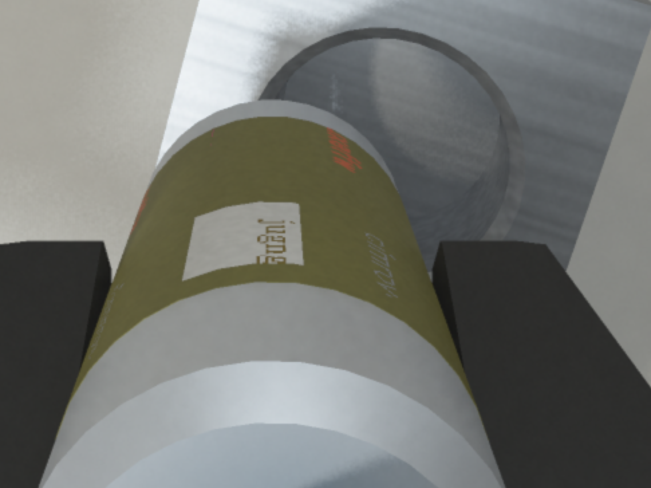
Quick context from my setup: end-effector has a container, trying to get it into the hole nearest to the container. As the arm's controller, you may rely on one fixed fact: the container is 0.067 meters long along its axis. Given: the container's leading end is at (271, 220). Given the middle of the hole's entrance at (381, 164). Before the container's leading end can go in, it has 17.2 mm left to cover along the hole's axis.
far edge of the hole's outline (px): (348, 277)
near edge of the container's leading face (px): (299, 117)
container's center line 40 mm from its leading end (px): (271, 455)
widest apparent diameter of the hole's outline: 255 px
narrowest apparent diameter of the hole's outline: 239 px
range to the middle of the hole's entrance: 12.1 cm
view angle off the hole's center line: 19 degrees
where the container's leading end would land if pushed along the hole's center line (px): (294, 165)
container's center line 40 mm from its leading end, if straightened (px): (172, 459)
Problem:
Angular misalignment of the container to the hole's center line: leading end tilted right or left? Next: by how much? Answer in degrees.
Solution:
left, 8 degrees
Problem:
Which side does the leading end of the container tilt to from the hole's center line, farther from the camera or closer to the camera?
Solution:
farther
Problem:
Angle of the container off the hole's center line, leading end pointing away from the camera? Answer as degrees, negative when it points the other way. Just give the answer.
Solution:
+3
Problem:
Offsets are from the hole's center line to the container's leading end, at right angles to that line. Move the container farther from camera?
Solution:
No
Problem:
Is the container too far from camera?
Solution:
Yes
